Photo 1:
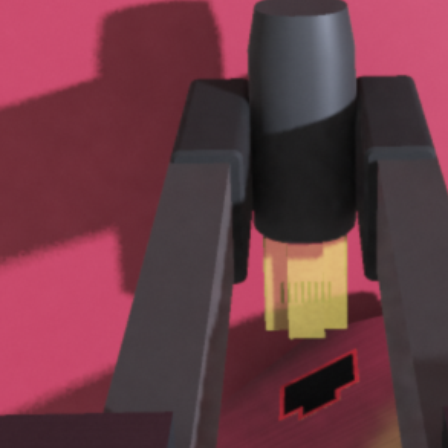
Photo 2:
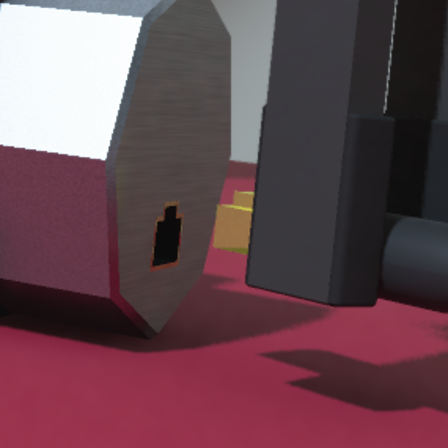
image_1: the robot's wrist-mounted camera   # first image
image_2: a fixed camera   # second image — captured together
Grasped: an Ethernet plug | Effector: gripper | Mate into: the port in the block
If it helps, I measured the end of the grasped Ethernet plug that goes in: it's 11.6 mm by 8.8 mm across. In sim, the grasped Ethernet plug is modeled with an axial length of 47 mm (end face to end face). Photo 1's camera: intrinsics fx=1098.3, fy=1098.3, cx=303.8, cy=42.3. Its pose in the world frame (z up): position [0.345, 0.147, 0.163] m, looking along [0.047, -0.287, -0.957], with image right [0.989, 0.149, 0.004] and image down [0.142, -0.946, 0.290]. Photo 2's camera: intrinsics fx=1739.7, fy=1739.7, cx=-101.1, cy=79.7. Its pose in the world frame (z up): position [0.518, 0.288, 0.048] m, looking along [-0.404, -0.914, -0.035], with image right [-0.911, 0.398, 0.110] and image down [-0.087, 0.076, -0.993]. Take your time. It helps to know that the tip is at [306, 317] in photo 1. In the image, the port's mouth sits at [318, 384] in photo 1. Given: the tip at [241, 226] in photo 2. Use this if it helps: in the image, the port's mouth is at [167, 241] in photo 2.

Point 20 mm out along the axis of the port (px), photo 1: [251, 283]
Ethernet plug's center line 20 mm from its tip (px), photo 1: [304, 192]
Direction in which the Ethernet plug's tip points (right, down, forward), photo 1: [0.02, 0.95, 0.31]
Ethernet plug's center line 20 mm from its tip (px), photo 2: [338, 246]
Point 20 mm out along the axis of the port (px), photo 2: [288, 261]
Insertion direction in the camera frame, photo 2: [-0.88, -0.11, 0.46]
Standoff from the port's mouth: 13 mm
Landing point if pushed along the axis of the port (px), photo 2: [159, 213]
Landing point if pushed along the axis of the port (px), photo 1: [351, 387]
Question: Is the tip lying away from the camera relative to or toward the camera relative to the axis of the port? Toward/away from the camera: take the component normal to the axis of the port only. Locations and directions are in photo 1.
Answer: Toward
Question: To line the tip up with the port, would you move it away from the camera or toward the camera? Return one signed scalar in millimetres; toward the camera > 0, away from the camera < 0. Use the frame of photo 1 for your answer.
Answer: -6
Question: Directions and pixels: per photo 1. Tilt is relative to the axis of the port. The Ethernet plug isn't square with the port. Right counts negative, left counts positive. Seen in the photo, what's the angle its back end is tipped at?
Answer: -27°
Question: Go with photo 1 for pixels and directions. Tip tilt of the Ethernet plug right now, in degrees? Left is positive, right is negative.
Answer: +27°
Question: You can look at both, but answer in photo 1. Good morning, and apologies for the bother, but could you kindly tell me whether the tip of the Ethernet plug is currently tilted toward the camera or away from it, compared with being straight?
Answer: Away
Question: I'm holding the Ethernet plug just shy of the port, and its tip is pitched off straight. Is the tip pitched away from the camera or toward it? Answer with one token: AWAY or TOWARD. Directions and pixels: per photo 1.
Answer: AWAY
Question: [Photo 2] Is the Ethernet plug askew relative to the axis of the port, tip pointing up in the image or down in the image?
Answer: Up
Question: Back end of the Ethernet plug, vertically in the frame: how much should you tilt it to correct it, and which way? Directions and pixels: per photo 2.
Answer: 2°, up
